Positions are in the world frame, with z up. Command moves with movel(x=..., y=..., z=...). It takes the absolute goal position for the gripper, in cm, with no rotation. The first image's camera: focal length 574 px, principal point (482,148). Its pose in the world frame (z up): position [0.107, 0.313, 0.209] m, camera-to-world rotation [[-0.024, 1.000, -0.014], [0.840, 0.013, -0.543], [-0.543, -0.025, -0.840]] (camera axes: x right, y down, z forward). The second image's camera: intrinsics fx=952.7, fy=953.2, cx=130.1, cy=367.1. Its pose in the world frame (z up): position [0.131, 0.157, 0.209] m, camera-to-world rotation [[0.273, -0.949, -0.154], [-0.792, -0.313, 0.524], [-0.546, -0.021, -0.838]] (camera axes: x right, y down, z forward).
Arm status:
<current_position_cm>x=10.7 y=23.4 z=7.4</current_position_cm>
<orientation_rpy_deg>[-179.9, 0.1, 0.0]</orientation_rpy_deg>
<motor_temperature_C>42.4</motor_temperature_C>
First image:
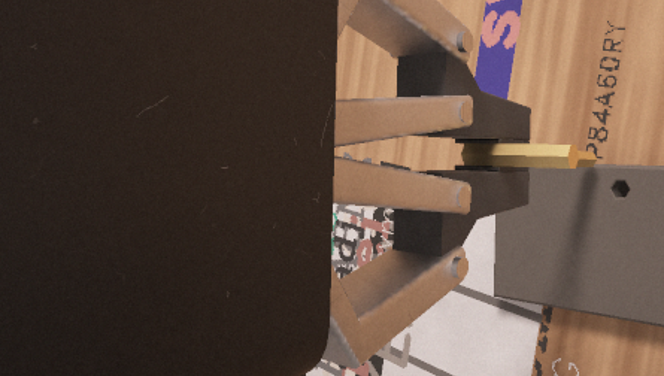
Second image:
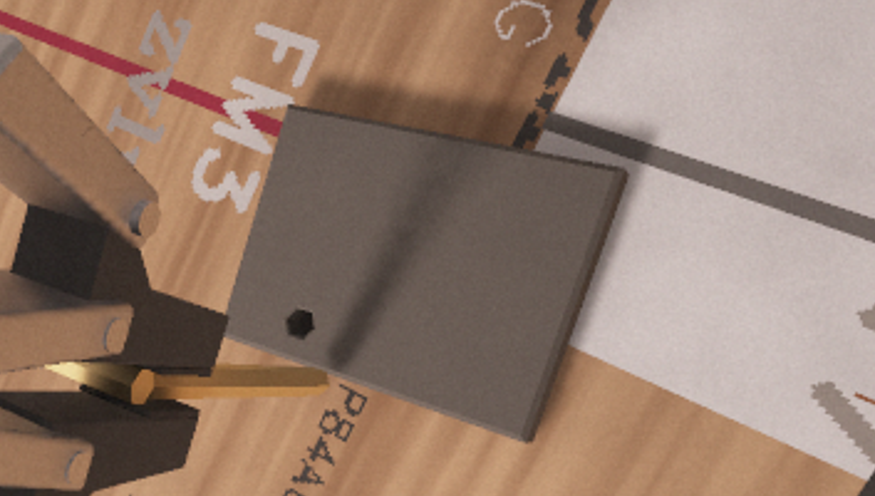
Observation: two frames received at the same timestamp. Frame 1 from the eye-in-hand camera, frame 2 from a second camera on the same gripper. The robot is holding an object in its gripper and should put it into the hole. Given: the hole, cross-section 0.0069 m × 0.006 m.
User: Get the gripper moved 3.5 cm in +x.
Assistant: movel(x=14.2, y=23.4, z=7.4)
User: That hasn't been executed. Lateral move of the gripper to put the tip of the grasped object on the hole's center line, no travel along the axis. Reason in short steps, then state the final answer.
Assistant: Now at x=10.7 y=23.4 z=7.4
Move by x=1.1 y=1.0 z=0.0
x: 10.7 + 1.1 = 11.8
y: 23.4 + 1.0 = 24.4
z: 7.4 + 0.0 = 7.4
Final answer: movel(x=11.8, y=24.4, z=7.4)
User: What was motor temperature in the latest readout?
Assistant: 42.4 C
